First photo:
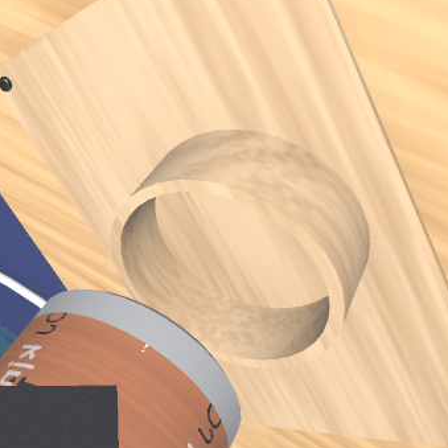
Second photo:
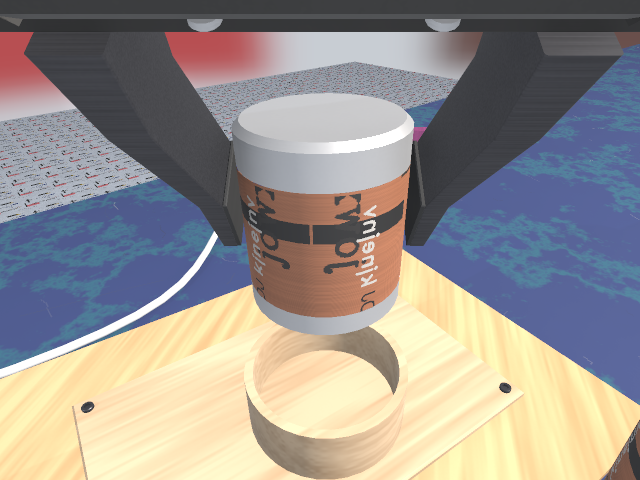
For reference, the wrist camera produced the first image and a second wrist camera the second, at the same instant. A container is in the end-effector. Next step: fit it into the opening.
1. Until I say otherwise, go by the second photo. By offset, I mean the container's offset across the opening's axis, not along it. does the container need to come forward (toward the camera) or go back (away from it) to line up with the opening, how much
forward, 4.9 mm
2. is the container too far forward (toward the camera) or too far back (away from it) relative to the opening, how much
too far back, 4.9 mm
